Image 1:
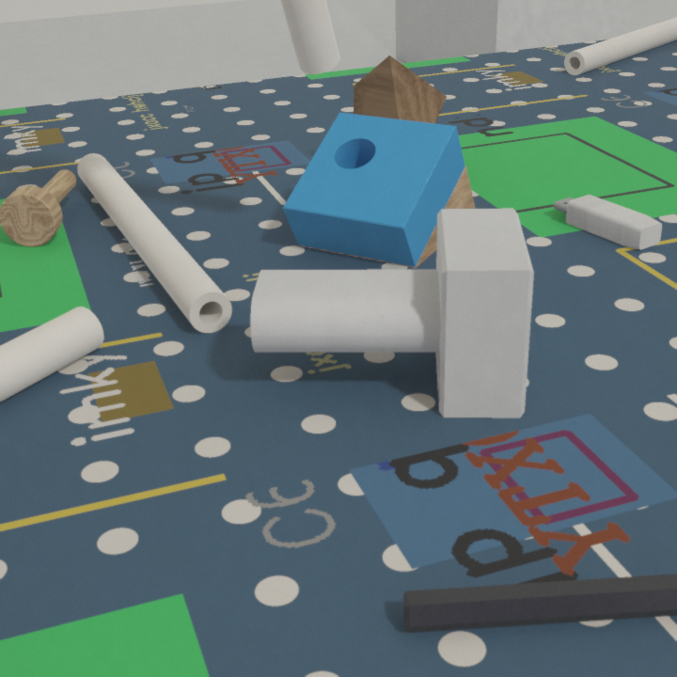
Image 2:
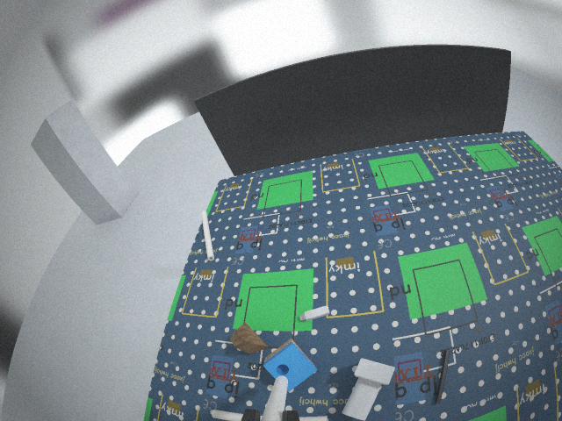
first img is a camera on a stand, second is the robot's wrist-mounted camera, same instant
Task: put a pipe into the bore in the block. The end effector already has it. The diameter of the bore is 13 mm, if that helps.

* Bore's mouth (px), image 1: (355,153)
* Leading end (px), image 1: (319,61)
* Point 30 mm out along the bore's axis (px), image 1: (329,76)
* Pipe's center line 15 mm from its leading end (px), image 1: (306,14)
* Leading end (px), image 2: (281,381)
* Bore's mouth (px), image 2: (282,369)
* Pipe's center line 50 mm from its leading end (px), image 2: (277,398)
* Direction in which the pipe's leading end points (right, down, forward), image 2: [0.06, 0.45, 0.89]
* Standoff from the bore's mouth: 0.0356 m
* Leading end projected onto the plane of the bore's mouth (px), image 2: (281,370)
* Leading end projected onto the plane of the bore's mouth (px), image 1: (350,153)

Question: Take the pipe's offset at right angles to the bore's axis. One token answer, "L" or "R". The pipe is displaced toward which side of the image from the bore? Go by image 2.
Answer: L

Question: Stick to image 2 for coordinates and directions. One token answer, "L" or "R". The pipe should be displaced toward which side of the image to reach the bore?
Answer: R

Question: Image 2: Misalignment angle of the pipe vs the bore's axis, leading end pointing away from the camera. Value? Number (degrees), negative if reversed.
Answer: 4

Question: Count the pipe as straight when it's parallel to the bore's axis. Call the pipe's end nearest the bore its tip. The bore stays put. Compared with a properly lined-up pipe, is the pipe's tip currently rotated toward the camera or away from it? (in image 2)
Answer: The tip is rotated 4° away from the camera.

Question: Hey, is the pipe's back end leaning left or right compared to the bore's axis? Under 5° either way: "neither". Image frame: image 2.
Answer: neither

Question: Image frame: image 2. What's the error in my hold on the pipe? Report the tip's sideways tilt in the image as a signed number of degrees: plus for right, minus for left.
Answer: 3°

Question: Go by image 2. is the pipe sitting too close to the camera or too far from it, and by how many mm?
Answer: too far from the camera, 1.2 mm

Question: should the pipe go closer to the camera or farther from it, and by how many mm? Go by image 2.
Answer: closer to the camera, 1.2 mm

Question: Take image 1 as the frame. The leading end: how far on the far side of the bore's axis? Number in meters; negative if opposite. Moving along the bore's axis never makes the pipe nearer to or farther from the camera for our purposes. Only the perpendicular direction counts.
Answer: 0.0005
